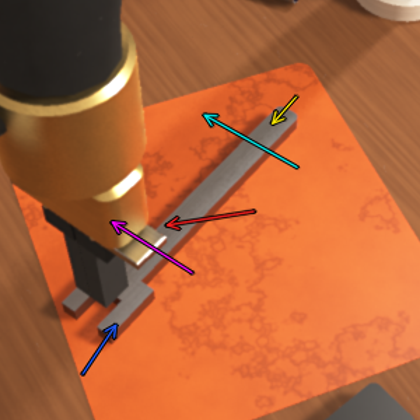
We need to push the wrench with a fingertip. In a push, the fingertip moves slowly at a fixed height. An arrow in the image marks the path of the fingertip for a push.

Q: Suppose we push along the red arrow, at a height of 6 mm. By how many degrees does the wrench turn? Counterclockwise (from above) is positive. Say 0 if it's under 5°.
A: 0
